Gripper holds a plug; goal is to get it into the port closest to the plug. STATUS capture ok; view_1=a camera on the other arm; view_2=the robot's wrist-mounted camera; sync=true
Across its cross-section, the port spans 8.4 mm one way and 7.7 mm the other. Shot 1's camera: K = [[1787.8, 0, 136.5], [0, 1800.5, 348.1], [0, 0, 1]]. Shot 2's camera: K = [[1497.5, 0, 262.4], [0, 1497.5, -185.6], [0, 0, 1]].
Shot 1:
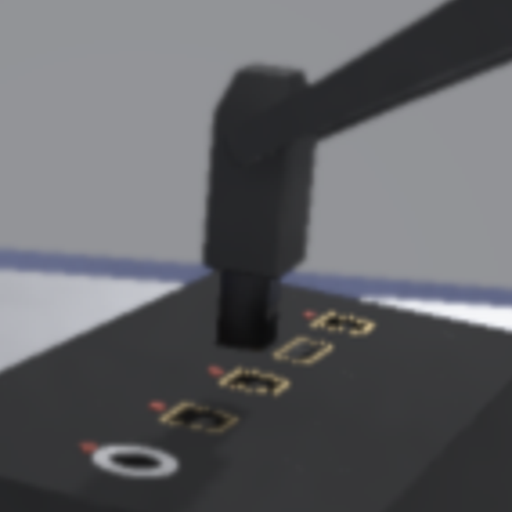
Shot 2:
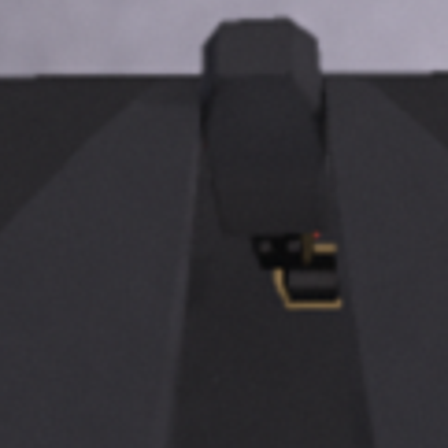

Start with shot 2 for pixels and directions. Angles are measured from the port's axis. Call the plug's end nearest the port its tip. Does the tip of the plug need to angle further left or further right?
Further left
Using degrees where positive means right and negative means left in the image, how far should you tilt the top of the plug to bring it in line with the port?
2°
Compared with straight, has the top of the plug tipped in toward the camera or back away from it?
It has tipped 2 degrees back away from the camera.
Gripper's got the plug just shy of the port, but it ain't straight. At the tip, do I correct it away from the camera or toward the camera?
Away
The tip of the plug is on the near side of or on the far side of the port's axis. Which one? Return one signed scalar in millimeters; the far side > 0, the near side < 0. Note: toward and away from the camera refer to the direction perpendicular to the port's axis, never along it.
+1
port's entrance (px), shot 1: (255, 382)
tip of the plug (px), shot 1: (247, 343)
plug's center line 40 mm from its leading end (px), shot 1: (270, 73)
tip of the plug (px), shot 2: (283, 244)
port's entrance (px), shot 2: (312, 276)
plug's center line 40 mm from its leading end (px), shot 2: (255, 49)
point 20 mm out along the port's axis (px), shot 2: (309, 195)
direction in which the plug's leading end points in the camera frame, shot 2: [0.09, 0.73, 0.68]
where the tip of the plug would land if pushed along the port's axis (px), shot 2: (285, 270)
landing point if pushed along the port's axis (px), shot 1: (241, 386)
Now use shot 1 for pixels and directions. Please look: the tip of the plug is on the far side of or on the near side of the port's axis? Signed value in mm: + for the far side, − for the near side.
-3
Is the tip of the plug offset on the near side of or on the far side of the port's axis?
near side
